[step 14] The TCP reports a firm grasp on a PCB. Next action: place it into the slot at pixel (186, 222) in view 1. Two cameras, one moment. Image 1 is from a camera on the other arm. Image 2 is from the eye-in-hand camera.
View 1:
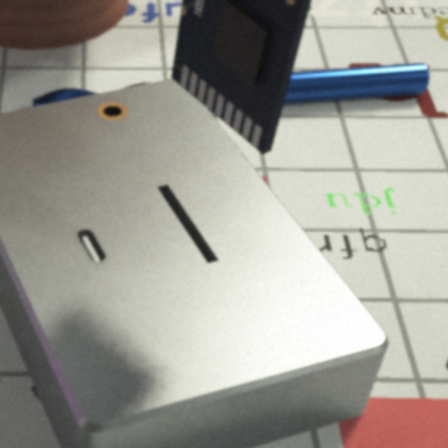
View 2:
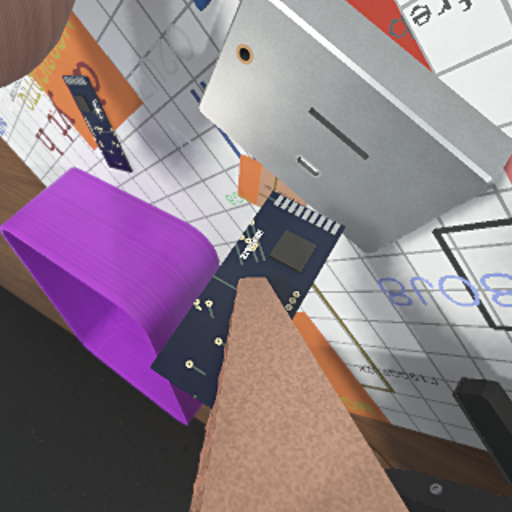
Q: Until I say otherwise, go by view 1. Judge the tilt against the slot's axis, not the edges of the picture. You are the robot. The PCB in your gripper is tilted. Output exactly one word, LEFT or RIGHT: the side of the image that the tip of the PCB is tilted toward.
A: LEFT
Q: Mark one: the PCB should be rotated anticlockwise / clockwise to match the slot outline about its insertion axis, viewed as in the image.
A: clockwise
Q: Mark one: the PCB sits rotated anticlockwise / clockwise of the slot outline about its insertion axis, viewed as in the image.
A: anticlockwise
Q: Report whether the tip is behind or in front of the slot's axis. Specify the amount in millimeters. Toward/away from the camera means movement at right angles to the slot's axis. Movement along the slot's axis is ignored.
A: 6 mm in front
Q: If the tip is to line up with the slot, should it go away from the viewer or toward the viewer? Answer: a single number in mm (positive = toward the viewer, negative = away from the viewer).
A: -6
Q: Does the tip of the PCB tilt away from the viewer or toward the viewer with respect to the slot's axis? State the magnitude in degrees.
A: 4 degrees away
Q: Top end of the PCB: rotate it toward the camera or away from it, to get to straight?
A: Away
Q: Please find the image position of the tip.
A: (219, 114)
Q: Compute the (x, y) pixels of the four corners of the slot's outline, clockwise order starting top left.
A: (156, 186), (167, 184), (219, 260), (207, 263)
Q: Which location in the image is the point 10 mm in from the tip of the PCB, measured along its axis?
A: (230, 57)
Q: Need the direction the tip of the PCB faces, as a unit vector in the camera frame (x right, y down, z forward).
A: [-0.02, 0.61, 0.79]
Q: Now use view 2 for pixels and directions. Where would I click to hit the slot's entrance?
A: (338, 133)
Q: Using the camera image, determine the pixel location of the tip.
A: (308, 209)
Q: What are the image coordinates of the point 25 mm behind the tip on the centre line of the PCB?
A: (262, 281)
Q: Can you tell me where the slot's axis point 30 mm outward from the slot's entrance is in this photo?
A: (282, 199)
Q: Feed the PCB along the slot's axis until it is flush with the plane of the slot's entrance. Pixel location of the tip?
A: (356, 150)
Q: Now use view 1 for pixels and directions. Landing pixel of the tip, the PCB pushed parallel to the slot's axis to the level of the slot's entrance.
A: (201, 247)
